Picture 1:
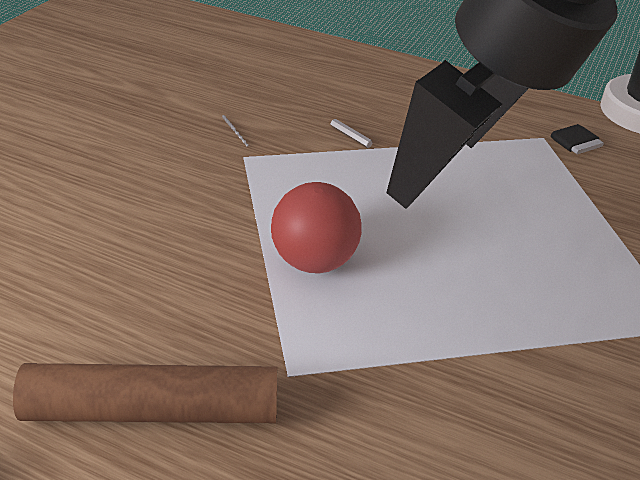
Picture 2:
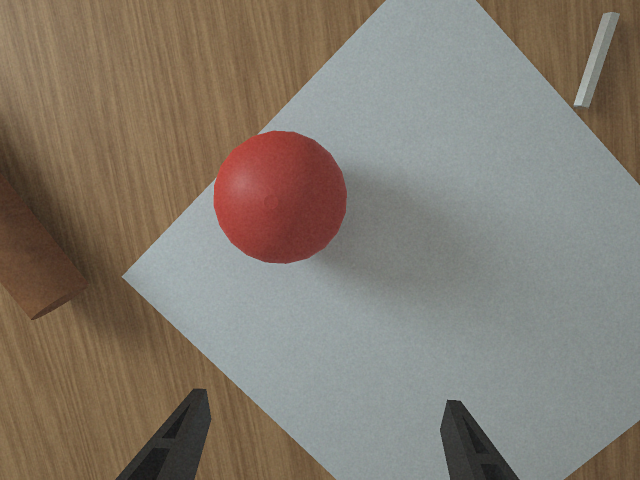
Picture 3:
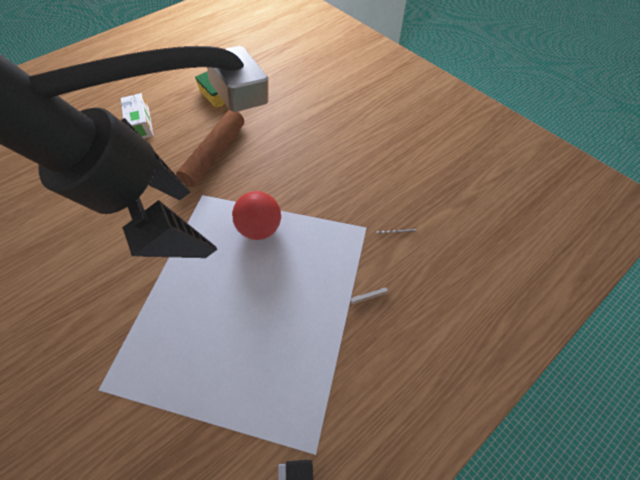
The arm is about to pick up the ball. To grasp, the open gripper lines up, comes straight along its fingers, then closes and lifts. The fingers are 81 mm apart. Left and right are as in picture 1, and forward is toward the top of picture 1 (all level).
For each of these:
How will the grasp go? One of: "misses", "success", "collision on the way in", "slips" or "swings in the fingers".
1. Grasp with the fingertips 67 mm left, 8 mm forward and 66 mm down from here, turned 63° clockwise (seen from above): success
